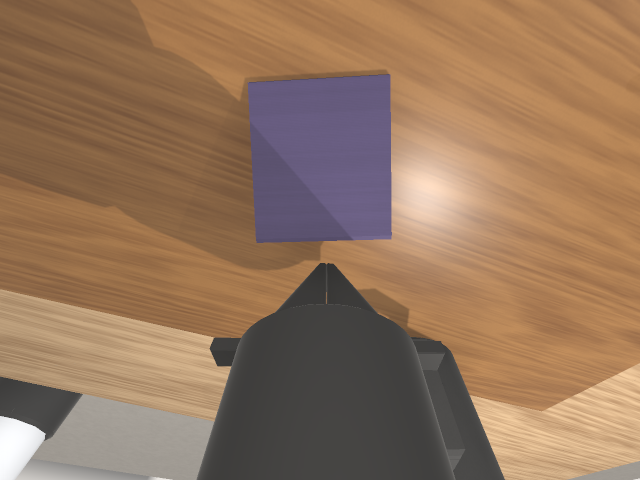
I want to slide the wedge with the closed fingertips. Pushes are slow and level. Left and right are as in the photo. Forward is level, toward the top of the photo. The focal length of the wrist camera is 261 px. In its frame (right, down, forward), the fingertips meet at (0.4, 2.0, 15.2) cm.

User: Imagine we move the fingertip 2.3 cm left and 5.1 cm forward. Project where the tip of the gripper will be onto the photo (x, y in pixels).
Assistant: (280, 193)

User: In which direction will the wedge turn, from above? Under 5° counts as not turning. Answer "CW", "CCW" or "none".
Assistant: CW
